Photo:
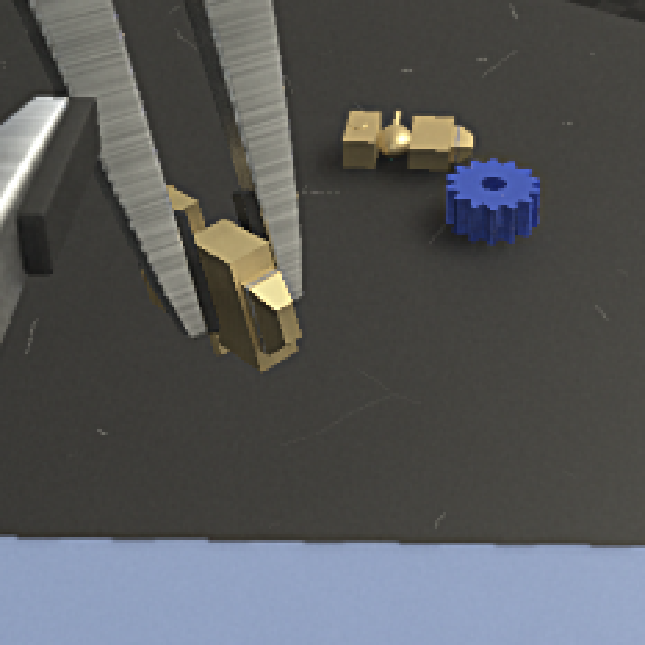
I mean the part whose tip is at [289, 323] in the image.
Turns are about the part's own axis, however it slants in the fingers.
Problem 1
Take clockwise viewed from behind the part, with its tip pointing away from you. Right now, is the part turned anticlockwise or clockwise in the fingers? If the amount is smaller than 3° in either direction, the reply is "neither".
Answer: Clockwise

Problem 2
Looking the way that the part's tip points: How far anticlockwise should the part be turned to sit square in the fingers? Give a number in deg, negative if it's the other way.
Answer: 6

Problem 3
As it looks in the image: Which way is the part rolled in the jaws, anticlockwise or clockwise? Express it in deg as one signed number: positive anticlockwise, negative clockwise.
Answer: 6
